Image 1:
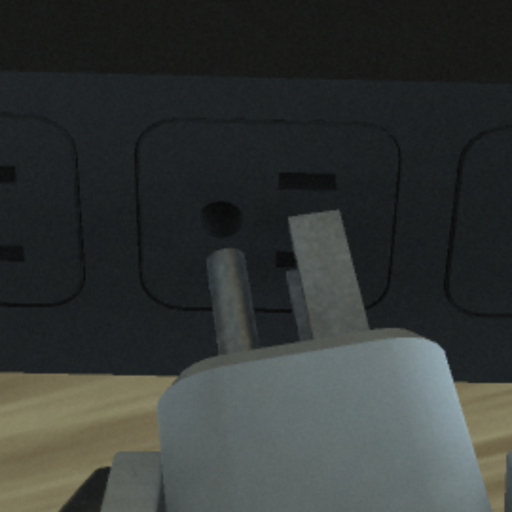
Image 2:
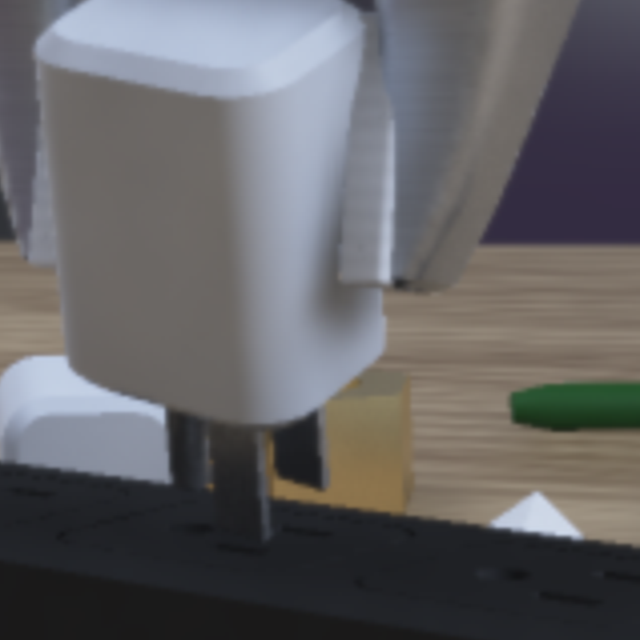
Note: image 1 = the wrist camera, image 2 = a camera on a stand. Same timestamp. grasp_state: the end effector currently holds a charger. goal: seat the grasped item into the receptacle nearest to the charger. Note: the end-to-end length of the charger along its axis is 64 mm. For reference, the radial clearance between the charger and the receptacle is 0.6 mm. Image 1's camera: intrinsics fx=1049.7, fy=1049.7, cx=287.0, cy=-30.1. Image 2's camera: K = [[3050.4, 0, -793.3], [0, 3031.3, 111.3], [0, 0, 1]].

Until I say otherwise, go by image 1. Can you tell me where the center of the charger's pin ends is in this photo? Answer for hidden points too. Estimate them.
(271, 248)
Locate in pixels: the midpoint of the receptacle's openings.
(266, 220)
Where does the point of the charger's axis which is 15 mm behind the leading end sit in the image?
(293, 361)
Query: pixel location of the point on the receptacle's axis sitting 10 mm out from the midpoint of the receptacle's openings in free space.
(264, 274)
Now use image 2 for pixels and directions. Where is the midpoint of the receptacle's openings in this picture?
(233, 534)
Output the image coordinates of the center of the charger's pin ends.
(234, 496)
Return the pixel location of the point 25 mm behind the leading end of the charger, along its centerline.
(220, 315)
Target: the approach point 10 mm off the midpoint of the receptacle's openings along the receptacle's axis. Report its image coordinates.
(230, 452)
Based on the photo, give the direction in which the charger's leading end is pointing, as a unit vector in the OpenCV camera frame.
[0.20, 0.90, 0.39]
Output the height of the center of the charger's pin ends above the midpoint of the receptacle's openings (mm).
4.8
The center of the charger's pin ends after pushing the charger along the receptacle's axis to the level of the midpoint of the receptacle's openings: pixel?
(236, 536)
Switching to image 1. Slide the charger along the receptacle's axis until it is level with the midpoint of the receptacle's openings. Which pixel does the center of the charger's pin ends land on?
(271, 223)
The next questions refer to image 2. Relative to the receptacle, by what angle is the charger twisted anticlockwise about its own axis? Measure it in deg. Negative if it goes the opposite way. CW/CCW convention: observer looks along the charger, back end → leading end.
2
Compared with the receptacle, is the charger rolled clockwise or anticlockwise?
anticlockwise
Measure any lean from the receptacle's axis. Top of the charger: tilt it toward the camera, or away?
Away
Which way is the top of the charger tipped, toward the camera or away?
toward
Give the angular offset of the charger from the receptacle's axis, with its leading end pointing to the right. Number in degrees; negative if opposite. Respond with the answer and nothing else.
2
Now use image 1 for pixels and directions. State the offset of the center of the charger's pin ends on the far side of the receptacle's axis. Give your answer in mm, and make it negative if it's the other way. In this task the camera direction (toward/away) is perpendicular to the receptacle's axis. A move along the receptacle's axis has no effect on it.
0.4
